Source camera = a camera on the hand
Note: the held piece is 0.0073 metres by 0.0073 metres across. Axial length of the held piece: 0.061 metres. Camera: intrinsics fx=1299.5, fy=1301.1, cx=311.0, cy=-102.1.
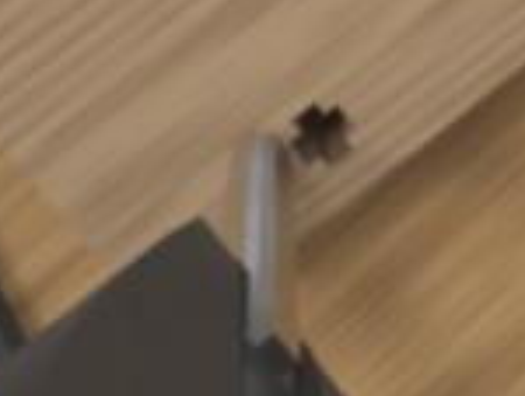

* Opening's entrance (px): (322, 135)
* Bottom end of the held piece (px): (260, 158)
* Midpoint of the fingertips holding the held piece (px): (254, 322)
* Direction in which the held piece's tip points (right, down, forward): [-0.03, -0.08, 1.00]
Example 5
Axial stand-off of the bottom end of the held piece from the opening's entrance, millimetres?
Unclear when looking along the axis: roughly 0 to 15 mm. A side view would settle it.
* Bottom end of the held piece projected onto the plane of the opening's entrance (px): (260, 155)
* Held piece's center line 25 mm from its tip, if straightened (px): (254, 220)
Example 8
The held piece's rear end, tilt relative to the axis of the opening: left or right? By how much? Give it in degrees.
Right, 1°
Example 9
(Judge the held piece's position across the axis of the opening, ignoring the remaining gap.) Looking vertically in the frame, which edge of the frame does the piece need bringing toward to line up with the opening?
The top edge
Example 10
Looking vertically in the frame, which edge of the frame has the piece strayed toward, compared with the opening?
The bottom edge
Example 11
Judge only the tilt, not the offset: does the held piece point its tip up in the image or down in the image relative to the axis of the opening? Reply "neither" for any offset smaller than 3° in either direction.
neither
